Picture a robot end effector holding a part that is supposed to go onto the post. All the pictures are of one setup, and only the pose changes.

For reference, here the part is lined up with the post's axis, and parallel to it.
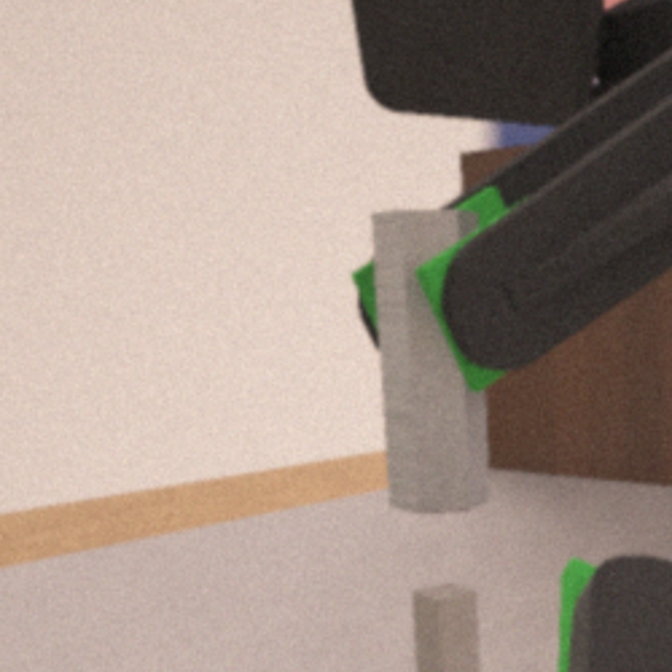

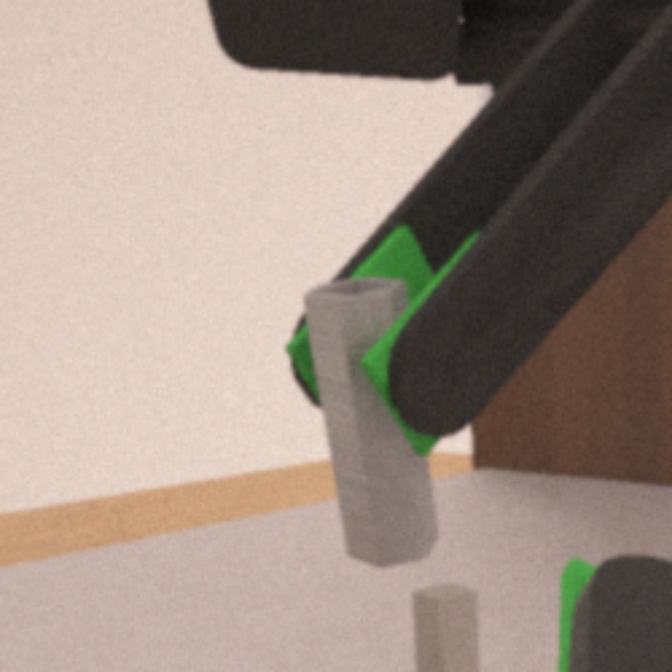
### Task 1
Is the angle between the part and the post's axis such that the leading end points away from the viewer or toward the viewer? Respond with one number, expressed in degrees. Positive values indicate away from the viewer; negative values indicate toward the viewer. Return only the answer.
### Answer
12
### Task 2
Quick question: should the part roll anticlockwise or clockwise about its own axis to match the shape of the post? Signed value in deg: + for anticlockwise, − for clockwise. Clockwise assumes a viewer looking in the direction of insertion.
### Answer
-9
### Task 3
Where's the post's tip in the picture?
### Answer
[444, 591]

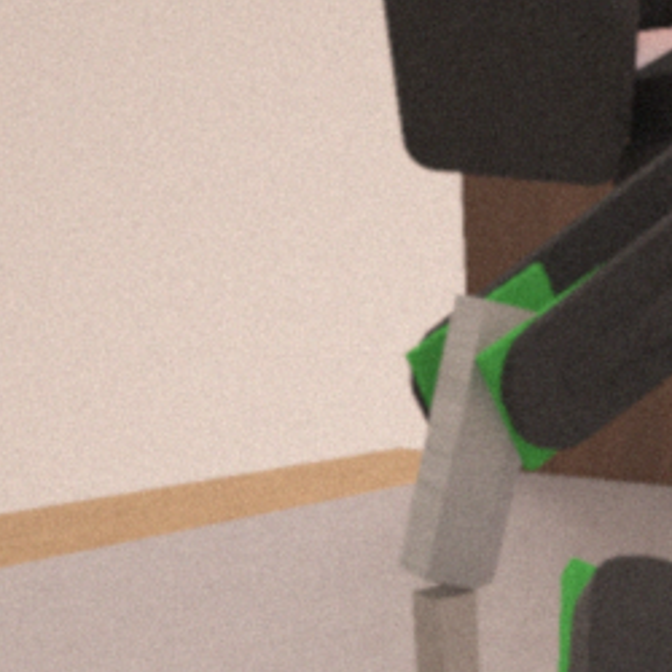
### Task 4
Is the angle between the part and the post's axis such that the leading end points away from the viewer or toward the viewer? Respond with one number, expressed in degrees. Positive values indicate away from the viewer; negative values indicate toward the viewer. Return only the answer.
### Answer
0
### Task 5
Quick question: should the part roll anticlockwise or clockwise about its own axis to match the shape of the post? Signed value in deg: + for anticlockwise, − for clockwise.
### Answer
0
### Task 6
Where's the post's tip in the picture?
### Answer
[444, 591]

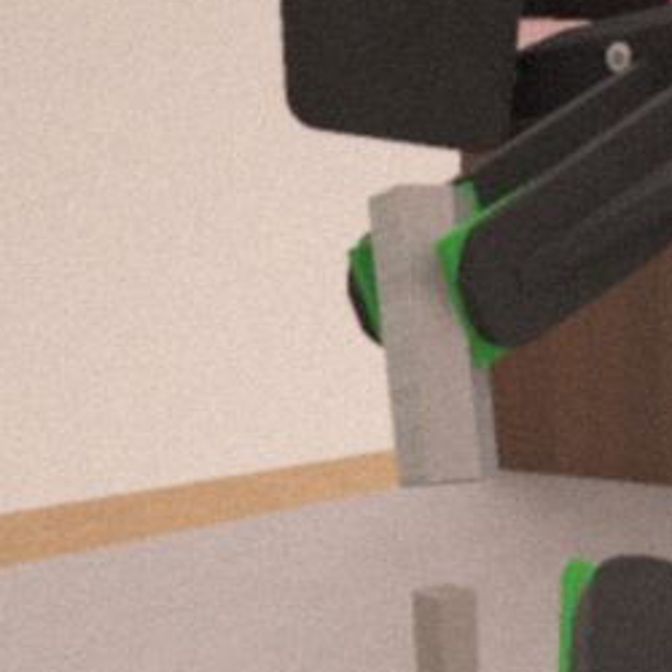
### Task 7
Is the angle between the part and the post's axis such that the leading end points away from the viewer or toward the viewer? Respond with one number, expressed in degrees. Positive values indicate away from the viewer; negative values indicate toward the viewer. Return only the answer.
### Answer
-10
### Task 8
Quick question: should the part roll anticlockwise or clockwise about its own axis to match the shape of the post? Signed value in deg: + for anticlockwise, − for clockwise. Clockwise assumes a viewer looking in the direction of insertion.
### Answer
-3
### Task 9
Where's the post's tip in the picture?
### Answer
[444, 591]

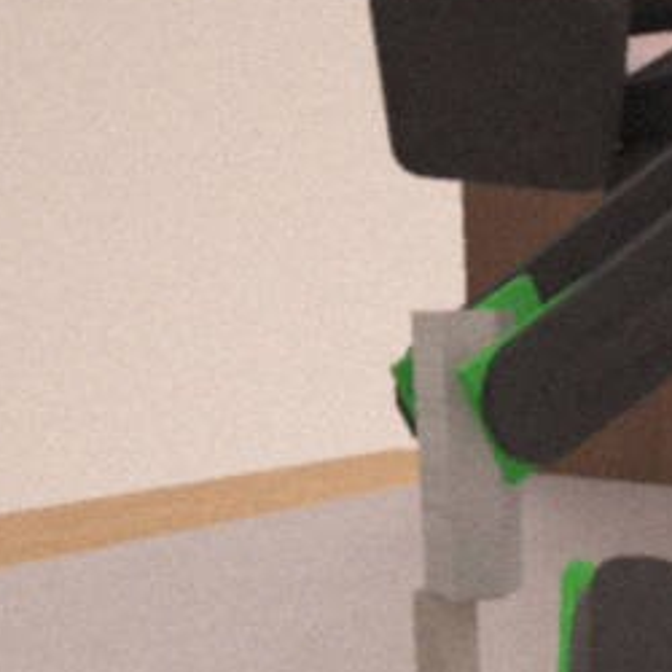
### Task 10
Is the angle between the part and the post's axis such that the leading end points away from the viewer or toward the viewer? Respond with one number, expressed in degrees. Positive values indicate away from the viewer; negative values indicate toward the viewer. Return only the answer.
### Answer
0
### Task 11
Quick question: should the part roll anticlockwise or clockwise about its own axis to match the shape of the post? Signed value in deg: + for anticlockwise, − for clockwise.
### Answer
0
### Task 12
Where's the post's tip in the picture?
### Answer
[444, 591]

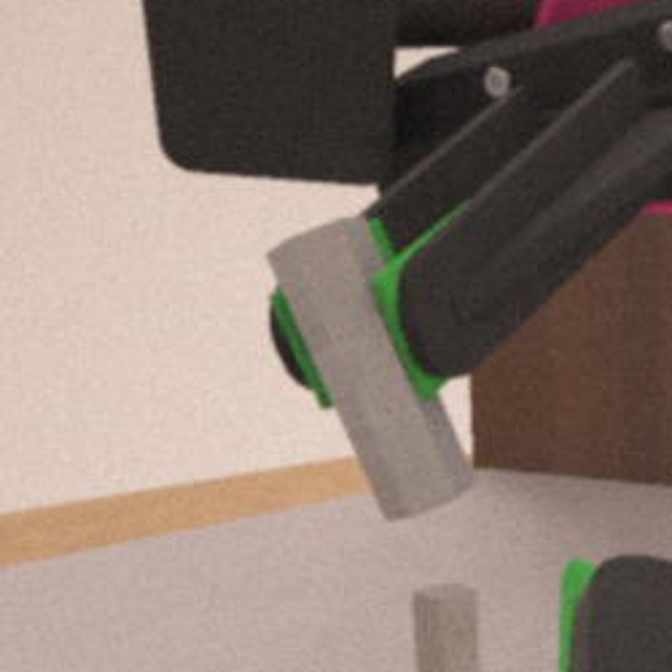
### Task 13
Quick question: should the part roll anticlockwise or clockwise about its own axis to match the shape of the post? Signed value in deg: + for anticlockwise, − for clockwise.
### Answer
0
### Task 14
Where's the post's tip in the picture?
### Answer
[444, 591]

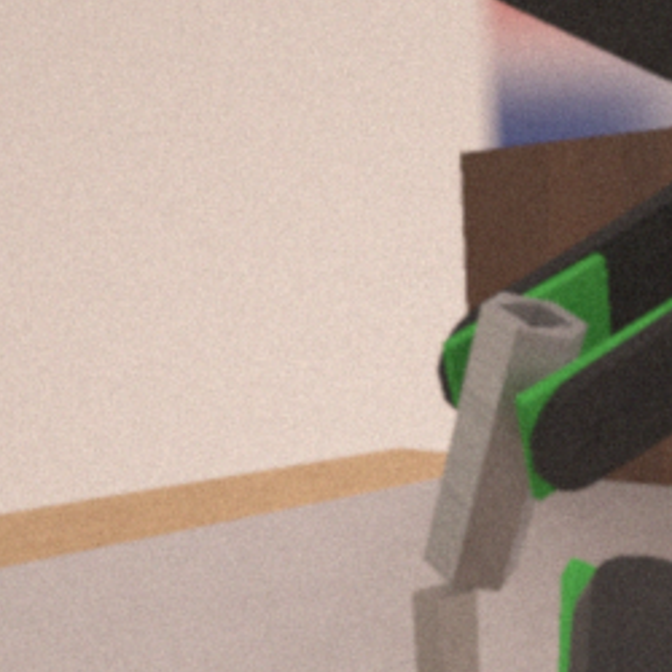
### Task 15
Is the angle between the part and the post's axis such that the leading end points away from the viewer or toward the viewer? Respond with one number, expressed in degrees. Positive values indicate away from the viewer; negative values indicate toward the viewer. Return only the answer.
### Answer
20
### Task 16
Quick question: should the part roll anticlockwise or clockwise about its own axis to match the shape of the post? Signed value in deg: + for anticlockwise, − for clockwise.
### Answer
-3
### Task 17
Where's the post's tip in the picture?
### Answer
[444, 591]

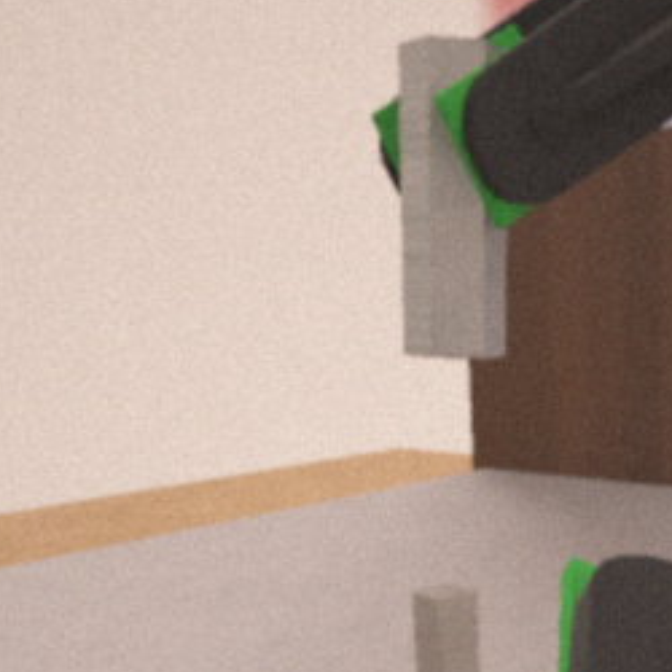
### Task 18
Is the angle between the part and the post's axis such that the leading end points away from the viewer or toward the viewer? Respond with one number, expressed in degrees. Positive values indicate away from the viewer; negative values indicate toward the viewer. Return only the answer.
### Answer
0
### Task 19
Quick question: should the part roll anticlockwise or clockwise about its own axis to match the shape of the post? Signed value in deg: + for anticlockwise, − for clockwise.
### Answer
2
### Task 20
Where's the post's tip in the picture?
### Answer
[444, 591]
